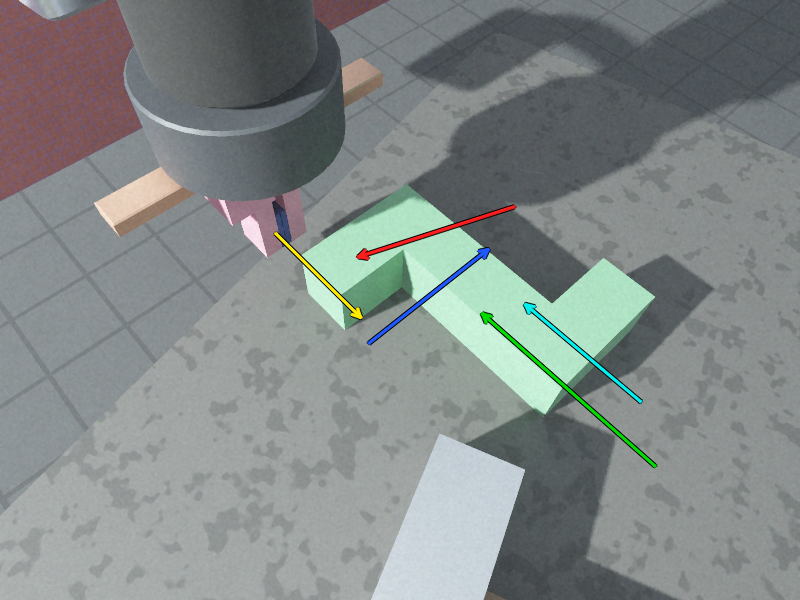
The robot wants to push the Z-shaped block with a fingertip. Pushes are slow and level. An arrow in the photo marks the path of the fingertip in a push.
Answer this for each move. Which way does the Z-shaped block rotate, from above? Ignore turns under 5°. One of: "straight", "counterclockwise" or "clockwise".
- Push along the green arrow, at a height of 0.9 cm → straight
